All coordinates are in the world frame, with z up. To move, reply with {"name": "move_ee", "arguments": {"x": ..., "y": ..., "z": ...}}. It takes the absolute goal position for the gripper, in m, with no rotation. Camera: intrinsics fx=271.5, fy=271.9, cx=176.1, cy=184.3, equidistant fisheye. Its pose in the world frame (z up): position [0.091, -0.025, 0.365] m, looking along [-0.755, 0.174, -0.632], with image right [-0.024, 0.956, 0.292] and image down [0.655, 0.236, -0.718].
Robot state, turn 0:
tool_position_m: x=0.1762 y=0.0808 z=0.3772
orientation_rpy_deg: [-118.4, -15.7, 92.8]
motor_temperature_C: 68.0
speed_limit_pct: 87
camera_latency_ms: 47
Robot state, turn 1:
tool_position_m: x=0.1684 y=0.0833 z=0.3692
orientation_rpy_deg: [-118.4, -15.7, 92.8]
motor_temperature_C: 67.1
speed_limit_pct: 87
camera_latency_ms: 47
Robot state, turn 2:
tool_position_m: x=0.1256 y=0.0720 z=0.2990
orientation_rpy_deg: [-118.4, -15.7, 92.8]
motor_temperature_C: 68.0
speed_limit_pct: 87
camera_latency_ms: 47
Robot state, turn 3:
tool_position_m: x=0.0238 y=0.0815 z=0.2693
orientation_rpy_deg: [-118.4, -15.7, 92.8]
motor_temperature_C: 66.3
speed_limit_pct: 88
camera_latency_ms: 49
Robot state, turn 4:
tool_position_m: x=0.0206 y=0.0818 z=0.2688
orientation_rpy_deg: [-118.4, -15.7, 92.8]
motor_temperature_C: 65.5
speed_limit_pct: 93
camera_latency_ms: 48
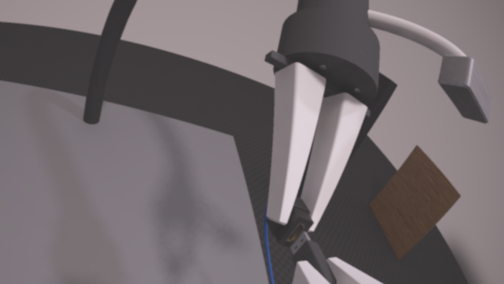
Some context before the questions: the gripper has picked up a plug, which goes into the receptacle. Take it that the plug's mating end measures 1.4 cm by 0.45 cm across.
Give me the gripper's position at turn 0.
x=0.1762 y=0.0808 z=0.3772
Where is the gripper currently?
x=0.0206 y=0.0818 z=0.2688
